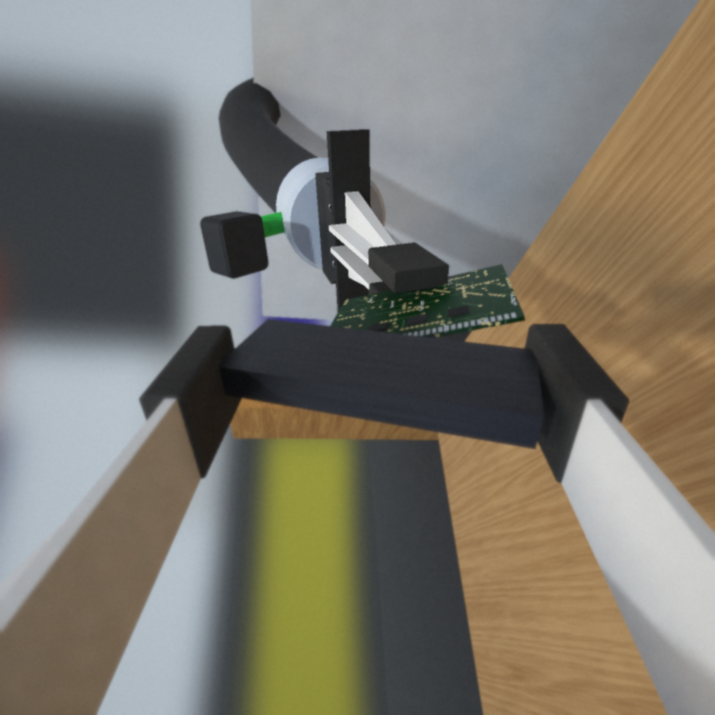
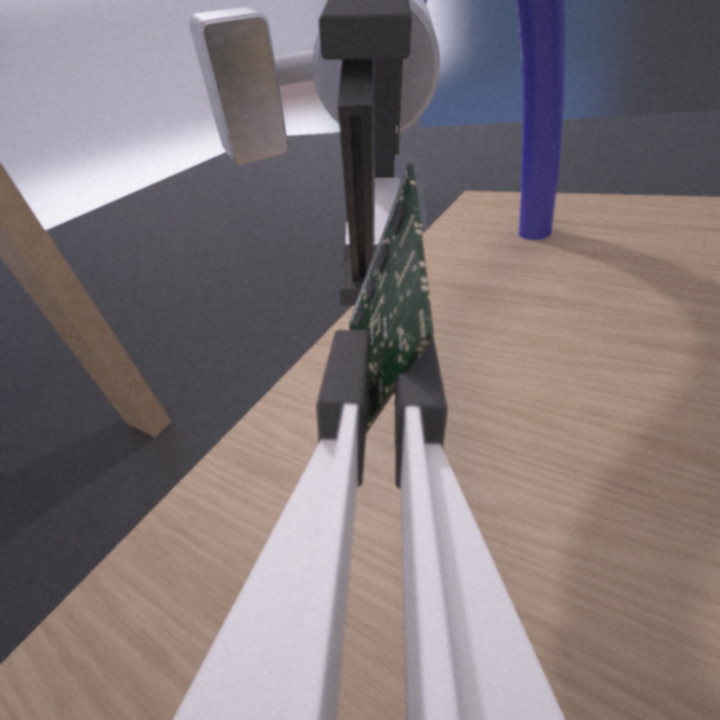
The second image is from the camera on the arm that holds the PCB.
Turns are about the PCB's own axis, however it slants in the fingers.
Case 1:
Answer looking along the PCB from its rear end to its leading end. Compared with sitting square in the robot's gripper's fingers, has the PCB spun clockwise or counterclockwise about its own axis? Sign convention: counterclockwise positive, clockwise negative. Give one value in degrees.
-16
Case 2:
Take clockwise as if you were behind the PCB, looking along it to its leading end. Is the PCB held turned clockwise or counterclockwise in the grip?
clockwise
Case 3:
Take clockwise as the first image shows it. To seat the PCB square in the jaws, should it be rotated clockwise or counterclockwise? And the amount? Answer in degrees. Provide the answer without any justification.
clockwise, 16°
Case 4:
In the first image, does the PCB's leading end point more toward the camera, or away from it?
toward
